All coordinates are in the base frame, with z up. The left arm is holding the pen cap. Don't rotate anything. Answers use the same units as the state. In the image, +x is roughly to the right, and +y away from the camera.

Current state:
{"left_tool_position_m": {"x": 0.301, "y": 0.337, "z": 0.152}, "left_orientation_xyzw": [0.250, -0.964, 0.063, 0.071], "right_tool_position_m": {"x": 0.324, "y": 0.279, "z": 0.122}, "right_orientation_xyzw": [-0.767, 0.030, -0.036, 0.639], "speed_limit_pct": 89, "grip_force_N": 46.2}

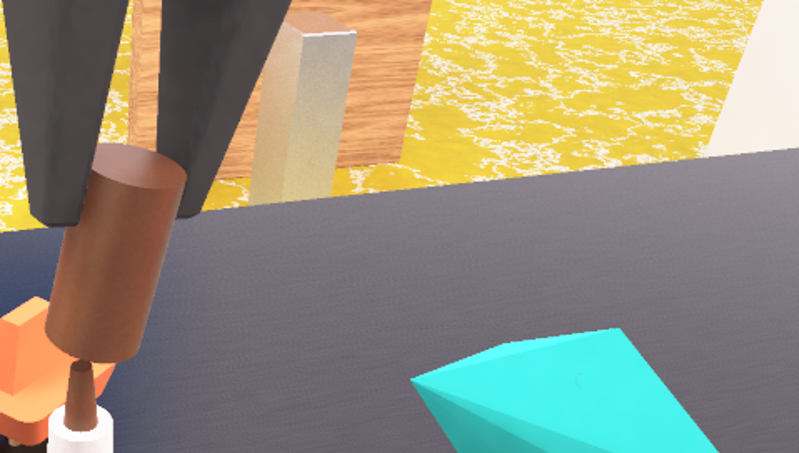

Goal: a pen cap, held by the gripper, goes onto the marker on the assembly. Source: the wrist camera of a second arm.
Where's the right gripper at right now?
{"x": 0.324, "y": 0.279, "z": 0.122}

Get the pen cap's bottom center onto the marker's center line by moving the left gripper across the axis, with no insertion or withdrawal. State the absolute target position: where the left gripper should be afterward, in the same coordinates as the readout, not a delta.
{"x": 0.299, "y": 0.335, "z": 0.152}

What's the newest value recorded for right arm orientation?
[-0.767, 0.030, -0.036, 0.639]
